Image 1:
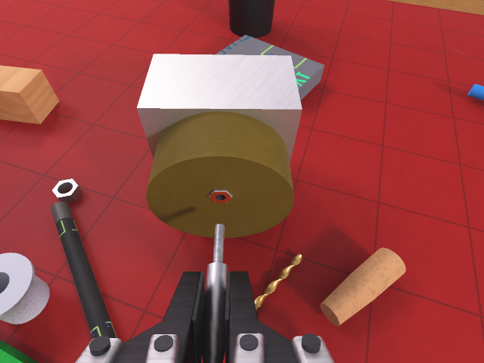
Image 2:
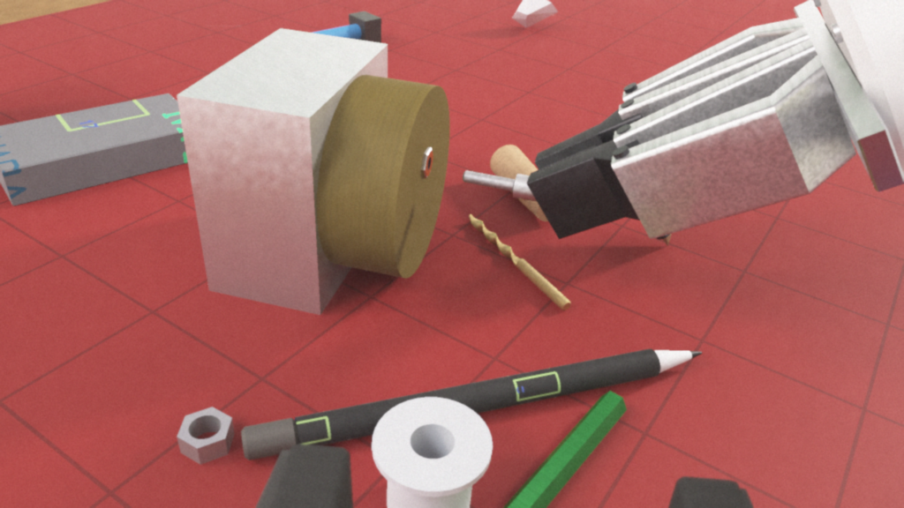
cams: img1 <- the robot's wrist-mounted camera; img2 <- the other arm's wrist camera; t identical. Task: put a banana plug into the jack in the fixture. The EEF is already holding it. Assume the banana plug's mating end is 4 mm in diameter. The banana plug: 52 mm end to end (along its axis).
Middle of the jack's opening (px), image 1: (220, 197)
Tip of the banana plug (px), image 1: (219, 225)
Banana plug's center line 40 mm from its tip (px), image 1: (214, 329)
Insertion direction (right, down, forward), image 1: [-0.01, -0.80, 0.61]
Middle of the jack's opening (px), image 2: (429, 163)
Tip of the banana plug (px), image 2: (463, 176)
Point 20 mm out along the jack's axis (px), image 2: (486, 173)
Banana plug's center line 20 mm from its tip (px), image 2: (521, 186)
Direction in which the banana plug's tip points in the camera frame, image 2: [-0.96, -0.20, 0.19]
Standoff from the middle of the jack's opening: 12.3 mm
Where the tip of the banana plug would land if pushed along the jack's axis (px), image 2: (428, 169)
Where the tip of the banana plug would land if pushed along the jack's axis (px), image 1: (220, 200)

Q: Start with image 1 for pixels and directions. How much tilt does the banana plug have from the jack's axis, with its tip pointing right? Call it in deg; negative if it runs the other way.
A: 1

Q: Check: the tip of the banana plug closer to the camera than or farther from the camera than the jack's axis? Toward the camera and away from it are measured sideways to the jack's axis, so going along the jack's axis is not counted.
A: Farther

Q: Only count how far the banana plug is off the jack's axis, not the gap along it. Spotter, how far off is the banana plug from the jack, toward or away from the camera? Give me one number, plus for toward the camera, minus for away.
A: -2.5 mm

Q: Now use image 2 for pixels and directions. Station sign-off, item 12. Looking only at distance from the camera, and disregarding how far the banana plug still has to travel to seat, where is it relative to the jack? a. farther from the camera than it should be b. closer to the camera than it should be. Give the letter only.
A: a

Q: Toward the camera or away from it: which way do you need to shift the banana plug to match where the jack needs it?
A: Toward
